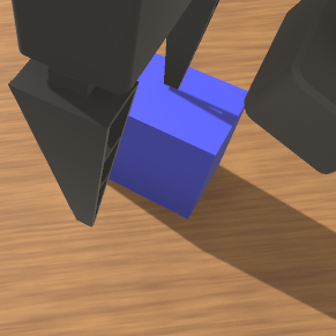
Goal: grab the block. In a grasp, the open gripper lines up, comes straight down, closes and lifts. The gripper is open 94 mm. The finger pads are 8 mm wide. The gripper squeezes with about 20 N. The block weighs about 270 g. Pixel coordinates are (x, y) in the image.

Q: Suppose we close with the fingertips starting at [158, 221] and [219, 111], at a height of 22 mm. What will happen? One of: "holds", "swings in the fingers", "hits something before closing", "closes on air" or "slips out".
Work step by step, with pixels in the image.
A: Way in: clear.
The fingers overlap it by 50 mm from their tips.
Width at the pads: 48 mm
Once gripped, the pads press on it head-on.
Weight: about 270 g
Center of mass: [152, 130], 29 mm horizontally from the middle of where it's gripped
The pads can hold that.
Answer: holds
